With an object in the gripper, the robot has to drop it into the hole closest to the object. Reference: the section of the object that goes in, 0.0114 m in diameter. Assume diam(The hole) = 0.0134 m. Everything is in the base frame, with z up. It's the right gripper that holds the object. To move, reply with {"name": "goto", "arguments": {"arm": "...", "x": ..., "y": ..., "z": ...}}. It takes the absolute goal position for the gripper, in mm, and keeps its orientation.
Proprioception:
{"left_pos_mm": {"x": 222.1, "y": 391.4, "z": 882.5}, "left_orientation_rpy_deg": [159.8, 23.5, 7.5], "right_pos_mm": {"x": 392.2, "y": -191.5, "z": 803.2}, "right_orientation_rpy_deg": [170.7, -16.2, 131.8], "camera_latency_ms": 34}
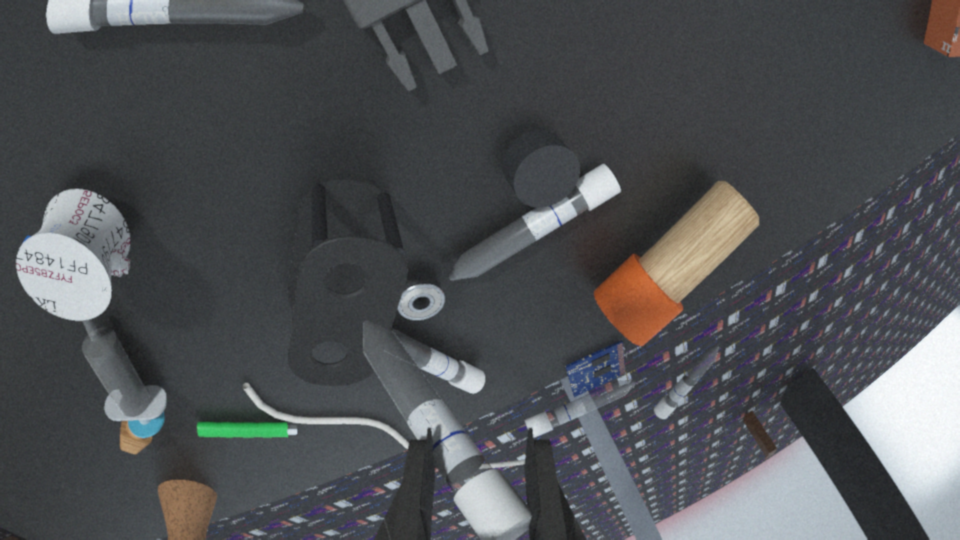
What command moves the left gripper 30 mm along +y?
{"name": "goto", "arguments": {"arm": "left", "x": 222.1, "y": 421.4, "z": 882.5}}
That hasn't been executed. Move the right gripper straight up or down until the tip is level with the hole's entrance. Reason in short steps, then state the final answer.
Now at {"x": 392.2, "y": -191.5, "z": 803.2}
Move by {"x": 0.0, "y": 0.0, "z": -10.8}
x: 392.2 + 0.0 = 392.2
y: -191.5 + 0.0 = -191.5
z: 803.2 - 10.8 = 792.4
=> {"name": "goto", "arguments": {"arm": "right", "x": 392.2, "y": -191.5, "z": 792.4}}
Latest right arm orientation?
[170.7, -16.2, 131.8]
